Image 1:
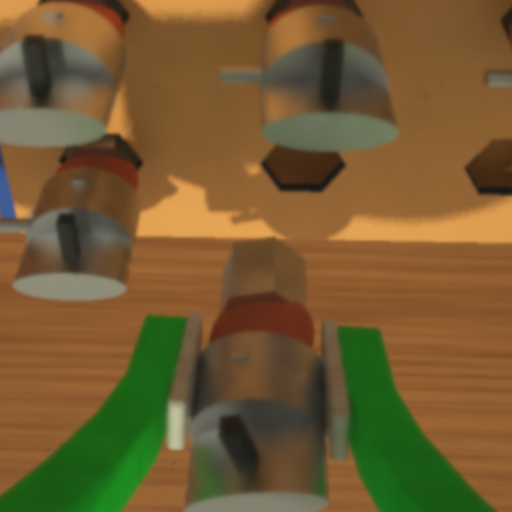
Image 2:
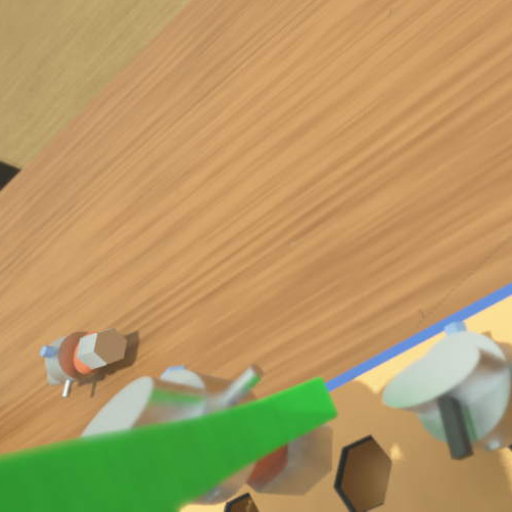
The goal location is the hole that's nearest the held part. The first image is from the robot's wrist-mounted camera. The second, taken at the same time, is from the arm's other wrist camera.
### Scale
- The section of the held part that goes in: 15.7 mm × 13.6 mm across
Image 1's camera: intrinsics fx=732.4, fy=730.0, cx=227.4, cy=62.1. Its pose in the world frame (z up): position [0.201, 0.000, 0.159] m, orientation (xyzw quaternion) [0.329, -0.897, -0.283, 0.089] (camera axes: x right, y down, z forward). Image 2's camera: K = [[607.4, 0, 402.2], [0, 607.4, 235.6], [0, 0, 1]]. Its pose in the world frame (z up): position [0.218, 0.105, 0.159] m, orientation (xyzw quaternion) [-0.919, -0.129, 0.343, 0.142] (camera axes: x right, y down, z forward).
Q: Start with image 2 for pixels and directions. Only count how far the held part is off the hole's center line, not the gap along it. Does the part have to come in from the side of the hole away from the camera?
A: No

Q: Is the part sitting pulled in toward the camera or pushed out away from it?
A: Pulled in toward the camera, 8.3 mm.

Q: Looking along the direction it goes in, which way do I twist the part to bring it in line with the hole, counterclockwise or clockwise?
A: Twist it 17.0° clockwise.

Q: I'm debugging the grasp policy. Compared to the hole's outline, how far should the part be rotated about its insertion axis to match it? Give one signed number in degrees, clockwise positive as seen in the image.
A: 17.0°

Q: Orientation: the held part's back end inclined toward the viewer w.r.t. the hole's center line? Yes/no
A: Yes

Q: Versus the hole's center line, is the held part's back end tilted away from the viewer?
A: No
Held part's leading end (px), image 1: (264, 263)
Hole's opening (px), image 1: (303, 164)
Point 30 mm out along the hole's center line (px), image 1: (312, 277)
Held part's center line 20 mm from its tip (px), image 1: (260, 359)
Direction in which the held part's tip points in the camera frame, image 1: [0.07, -0.55, 0.83]
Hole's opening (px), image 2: (361, 474)
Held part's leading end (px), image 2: (307, 453)
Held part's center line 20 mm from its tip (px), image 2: (229, 442)
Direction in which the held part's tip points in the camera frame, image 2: [0.56, 0.36, 0.75]
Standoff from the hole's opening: 27.3 mm
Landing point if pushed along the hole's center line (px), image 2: (390, 463)
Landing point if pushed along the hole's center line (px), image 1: (262, 163)

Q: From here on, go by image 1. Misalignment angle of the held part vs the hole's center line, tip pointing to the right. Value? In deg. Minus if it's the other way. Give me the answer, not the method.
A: 2.4

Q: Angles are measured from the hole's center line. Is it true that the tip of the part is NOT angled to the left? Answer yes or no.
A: yes
